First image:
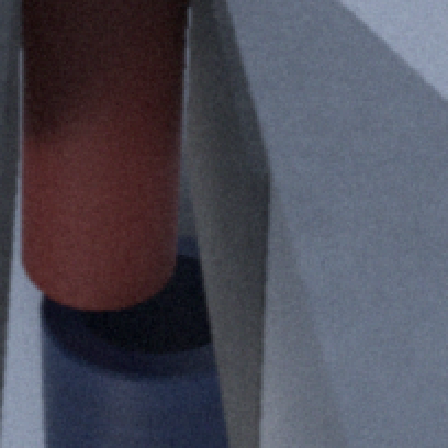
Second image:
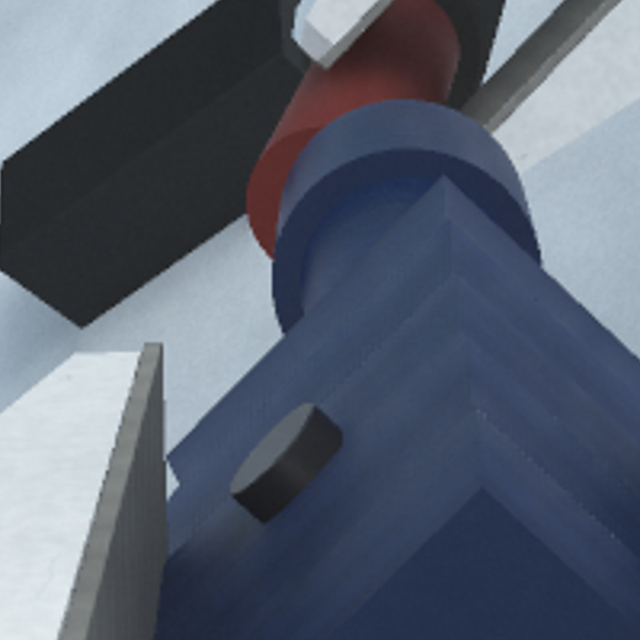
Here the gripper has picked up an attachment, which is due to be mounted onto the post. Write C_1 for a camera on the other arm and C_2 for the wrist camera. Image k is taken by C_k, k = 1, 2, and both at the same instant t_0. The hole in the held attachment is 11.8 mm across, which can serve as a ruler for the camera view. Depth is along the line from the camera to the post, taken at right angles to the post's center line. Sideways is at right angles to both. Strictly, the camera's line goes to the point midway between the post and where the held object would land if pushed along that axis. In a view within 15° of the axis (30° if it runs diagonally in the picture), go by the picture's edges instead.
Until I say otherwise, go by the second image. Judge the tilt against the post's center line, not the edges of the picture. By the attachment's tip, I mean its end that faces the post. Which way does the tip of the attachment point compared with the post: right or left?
Left
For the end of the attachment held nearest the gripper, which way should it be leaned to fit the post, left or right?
left
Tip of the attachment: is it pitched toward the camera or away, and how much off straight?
Away, 6°
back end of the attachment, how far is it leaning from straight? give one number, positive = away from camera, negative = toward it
-6°
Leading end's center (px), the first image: [158, 301]
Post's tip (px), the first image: [98, 253]
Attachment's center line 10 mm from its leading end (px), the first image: [159, 415]
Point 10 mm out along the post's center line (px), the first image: [95, 354]
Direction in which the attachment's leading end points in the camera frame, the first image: [-0.01, -0.94, -0.34]
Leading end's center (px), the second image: [403, 220]
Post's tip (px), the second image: [326, 205]
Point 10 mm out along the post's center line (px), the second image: [306, 251]
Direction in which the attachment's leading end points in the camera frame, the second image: [-0.02, -0.22, 0.98]
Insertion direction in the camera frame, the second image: [0.10, -0.28, 0.95]
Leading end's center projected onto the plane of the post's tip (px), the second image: [404, 214]
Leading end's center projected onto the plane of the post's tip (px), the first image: [159, 287]
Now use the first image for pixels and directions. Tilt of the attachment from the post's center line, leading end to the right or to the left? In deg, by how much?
3 degrees left
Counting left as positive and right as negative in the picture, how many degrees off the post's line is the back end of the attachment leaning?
-3°
